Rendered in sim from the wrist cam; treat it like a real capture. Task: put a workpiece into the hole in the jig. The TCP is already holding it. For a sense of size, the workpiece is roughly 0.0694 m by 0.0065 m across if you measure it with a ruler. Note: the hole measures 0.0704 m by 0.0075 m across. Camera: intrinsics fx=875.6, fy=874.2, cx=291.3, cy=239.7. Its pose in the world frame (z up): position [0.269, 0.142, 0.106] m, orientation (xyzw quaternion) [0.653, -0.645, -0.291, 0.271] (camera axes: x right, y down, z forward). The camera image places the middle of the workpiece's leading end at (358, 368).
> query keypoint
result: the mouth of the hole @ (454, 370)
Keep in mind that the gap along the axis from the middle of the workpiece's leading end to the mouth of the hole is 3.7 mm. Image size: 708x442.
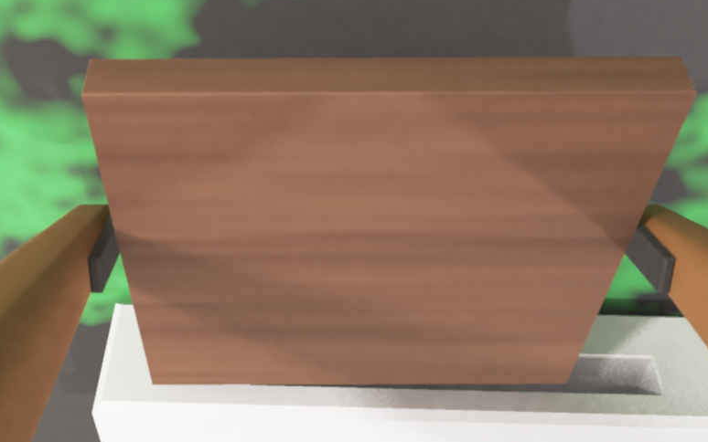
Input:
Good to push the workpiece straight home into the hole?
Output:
No. Swing the workpiece's back end 3.0 degrees away from the camera, pivoting on its leading end. Shift the workpiece 16.3 mm right and 5.9 mm away from the camera. Then slide it straight in.
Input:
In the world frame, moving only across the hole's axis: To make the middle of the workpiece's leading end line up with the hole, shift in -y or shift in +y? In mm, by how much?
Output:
-y, 17.2 mm
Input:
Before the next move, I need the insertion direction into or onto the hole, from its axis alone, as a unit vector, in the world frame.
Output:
[-1.00, 0.00, 0.00]
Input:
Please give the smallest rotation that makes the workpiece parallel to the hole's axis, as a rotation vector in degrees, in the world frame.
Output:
[0, 3, 0]
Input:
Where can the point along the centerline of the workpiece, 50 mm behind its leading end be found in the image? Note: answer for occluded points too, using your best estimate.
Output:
(378, 158)
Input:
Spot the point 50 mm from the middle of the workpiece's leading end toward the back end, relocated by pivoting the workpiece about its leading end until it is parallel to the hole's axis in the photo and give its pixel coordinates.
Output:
(379, 143)
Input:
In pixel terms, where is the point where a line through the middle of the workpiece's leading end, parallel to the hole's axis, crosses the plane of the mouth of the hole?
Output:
(356, 380)
